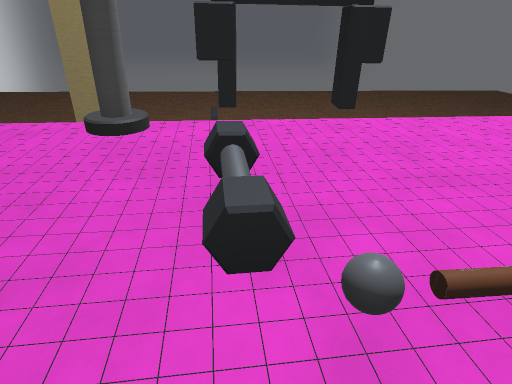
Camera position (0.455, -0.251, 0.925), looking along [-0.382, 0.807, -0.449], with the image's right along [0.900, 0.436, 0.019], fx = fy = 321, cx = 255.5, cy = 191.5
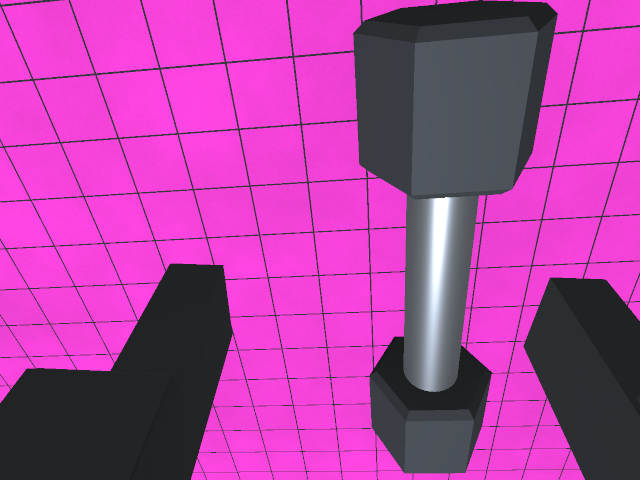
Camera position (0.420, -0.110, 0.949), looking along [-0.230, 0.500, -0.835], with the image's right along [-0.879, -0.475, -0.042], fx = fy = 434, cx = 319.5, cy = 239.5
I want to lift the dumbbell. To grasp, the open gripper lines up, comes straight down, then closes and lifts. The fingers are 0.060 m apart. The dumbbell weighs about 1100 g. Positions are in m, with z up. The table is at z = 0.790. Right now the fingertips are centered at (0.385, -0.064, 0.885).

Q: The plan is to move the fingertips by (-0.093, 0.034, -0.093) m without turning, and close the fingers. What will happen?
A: A finger hits the dumbbell on the way in.

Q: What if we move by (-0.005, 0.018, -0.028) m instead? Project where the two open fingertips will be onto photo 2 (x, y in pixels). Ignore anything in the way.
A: (244, 283) and (465, 291)

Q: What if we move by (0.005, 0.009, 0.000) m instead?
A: (192, 319) and (486, 331)
